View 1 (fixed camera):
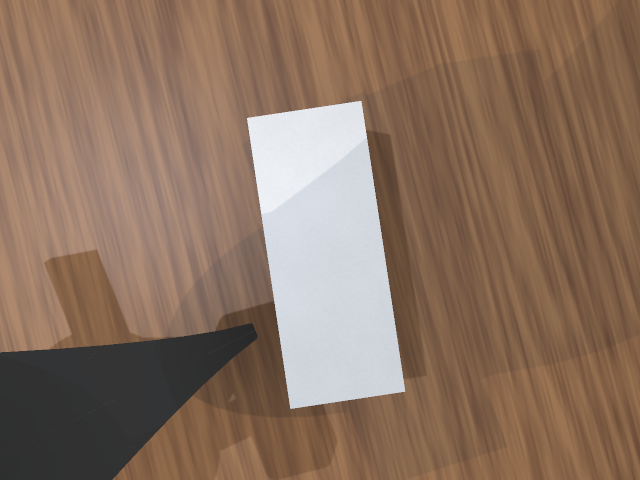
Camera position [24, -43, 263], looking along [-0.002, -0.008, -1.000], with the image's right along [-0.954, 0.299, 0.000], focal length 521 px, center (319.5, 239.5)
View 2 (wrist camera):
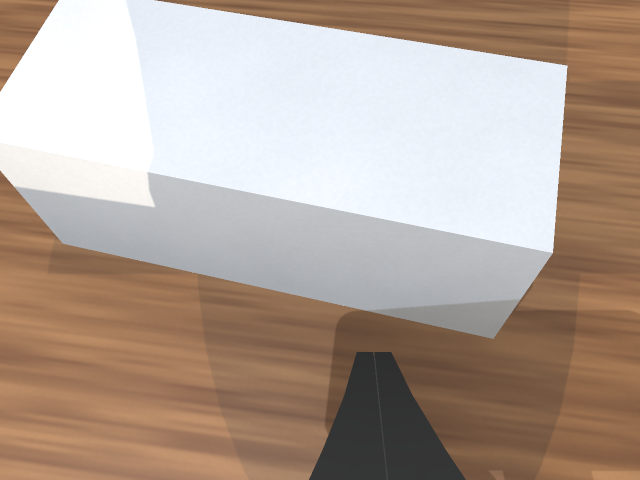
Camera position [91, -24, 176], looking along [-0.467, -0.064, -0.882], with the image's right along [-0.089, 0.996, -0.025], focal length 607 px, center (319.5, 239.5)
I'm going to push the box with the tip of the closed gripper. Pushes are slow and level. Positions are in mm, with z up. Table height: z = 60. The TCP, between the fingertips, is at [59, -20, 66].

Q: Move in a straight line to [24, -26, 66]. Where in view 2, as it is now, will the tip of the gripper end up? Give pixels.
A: [352, 208]

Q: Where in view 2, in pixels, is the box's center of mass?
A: [284, 165]

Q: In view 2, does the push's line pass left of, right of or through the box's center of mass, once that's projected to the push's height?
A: Right of it

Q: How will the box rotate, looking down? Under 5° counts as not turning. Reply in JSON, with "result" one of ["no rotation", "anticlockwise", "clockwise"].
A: {"result": "anticlockwise"}
